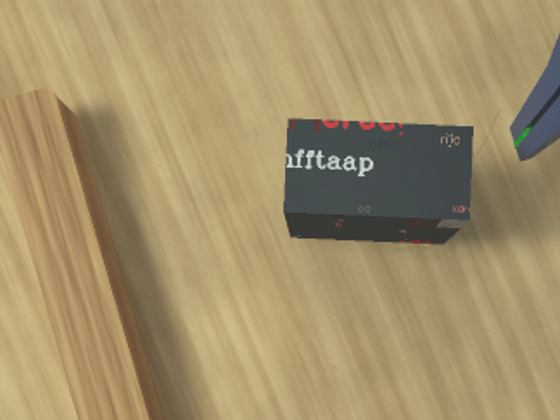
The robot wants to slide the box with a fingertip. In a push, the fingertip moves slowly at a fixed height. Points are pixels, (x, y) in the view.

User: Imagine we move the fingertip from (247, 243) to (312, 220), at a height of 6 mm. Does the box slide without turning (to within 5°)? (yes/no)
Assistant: yes
